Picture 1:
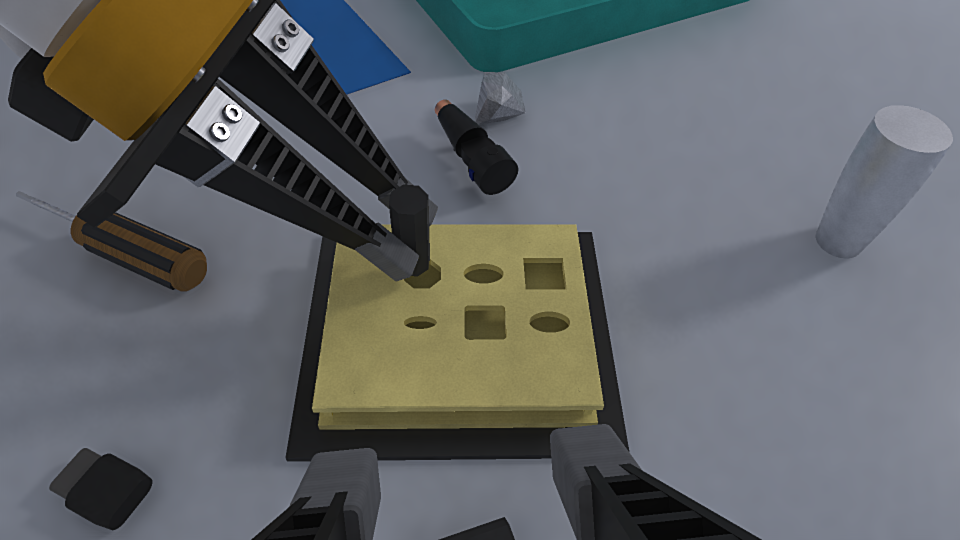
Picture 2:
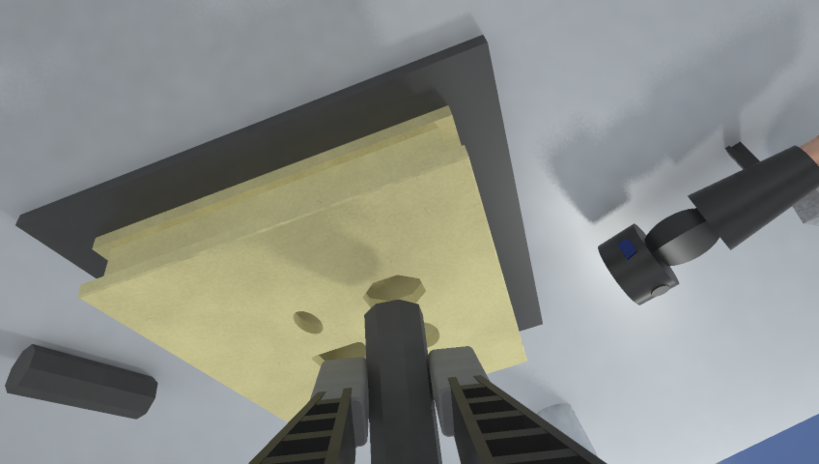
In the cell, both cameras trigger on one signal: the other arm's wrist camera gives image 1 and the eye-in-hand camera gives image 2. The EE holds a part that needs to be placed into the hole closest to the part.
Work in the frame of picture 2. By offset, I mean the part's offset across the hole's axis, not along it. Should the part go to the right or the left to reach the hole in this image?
The right
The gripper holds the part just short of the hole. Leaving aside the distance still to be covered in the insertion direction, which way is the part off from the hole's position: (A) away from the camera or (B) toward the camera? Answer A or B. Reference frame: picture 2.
B
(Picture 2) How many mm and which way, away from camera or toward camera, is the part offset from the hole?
3.3 mm toward the camera.
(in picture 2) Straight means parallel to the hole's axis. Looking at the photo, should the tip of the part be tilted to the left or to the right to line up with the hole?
To the left.
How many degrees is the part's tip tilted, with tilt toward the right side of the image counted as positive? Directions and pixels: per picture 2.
5°
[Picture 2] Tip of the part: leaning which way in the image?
Right
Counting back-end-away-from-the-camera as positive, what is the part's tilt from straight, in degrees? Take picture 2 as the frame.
2 degrees
